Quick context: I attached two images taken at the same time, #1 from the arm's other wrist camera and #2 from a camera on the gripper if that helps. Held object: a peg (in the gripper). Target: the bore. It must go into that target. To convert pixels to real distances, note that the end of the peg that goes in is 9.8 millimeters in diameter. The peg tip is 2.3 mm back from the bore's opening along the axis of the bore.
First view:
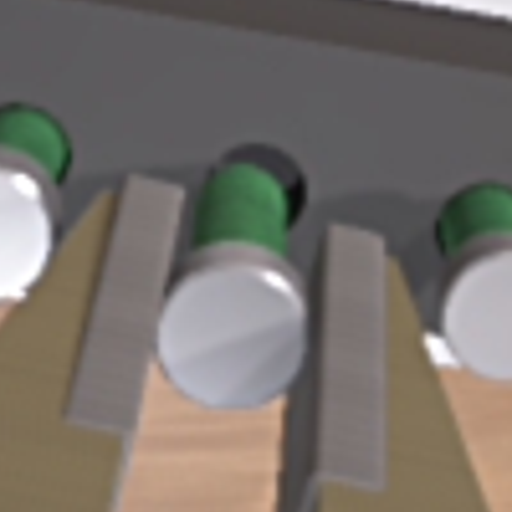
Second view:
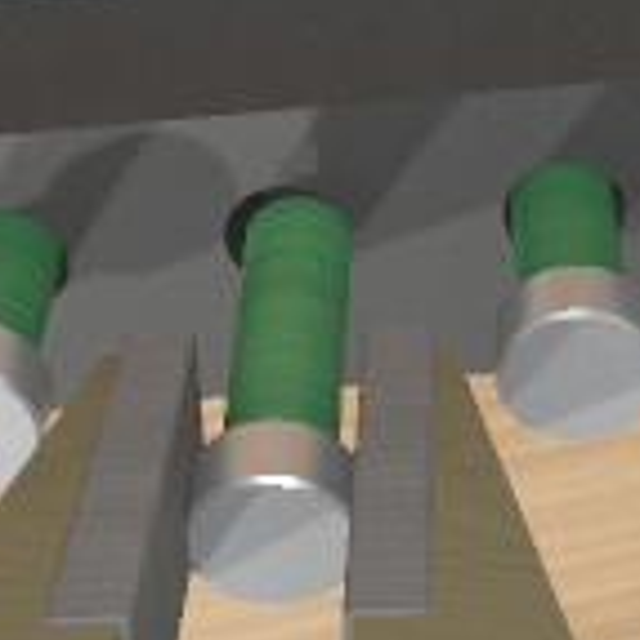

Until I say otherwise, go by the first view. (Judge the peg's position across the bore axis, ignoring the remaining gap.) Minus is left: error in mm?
-2 mm
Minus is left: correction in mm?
2 mm
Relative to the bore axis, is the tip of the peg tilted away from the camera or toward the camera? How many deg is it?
away, 2°
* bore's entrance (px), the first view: (255, 192)
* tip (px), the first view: (239, 206)
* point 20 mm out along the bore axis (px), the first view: (251, 255)
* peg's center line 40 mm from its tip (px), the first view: (231, 335)
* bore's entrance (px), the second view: (285, 238)
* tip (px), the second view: (298, 239)
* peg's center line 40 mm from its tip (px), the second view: (272, 536)
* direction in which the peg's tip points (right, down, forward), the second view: [-0.04, -0.60, 0.80]
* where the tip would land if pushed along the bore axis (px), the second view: (300, 226)
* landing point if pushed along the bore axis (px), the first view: (240, 199)
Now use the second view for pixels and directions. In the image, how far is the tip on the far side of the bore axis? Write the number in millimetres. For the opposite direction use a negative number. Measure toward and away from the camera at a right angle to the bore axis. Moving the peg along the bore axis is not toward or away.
-1
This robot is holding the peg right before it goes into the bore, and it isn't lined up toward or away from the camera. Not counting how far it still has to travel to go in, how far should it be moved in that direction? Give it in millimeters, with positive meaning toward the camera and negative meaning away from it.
-1 mm
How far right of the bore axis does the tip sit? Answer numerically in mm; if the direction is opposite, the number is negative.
1
